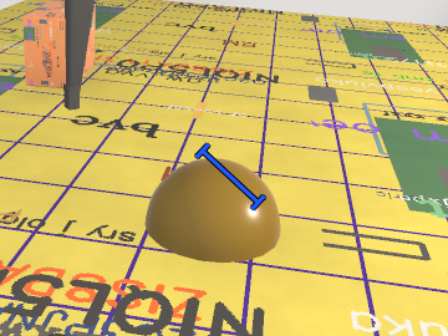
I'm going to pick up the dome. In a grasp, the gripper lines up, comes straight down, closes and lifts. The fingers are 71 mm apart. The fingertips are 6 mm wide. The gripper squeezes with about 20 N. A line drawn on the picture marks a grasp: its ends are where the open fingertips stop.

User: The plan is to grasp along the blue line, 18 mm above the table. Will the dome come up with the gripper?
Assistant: No.
